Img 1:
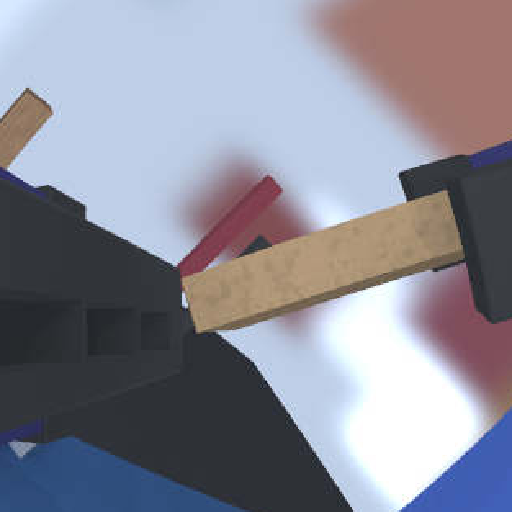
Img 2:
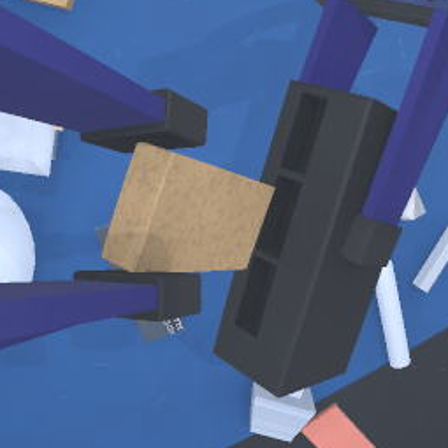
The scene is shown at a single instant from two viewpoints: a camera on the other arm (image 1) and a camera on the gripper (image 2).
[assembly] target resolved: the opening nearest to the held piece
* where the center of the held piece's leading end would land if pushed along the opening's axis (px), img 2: (286, 225)
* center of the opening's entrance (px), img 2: (278, 217)
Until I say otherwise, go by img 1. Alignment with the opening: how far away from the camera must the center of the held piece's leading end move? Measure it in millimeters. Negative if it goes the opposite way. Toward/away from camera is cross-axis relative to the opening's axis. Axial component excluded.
-2
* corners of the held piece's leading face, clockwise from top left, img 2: (247, 177), (275, 187), (246, 269), (219, 257)
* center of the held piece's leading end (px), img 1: (210, 308)
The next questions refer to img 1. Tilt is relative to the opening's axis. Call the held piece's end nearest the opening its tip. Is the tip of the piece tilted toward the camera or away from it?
away
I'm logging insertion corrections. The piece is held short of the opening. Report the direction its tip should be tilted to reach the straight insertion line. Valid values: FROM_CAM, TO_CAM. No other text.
TO_CAM
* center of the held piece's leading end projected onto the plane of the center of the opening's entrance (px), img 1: (117, 310)
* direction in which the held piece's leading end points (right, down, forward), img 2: [0.28, 0.01, 0.96]
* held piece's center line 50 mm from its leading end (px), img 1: (423, 239)
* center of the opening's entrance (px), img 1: (115, 331)
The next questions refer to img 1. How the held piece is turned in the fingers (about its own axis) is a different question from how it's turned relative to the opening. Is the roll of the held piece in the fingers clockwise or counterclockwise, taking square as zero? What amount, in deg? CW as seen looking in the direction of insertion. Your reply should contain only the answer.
clockwise, 19.8 deg
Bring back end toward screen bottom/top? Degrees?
Toward screen bottom, 16.4°
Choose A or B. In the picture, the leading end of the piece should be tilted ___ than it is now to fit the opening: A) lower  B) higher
B
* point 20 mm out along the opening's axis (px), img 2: (243, 214)
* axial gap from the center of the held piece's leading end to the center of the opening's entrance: 22 mm
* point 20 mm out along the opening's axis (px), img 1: (198, 329)
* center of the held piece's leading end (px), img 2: (246, 223)
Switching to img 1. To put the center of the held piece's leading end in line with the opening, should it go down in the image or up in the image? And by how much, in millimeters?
down, 5 mm
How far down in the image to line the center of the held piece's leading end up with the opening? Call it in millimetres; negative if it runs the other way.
5
